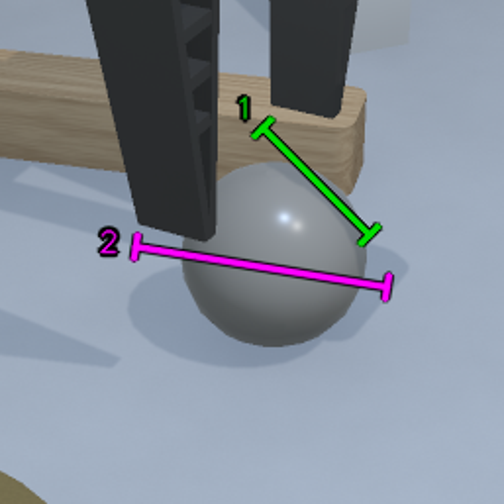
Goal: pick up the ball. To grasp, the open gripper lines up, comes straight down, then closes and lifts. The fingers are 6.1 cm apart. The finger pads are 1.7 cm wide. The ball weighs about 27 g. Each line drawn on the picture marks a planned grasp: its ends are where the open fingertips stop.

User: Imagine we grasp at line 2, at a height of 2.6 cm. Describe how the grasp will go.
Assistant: It's held firmly, and lifts cleanly.
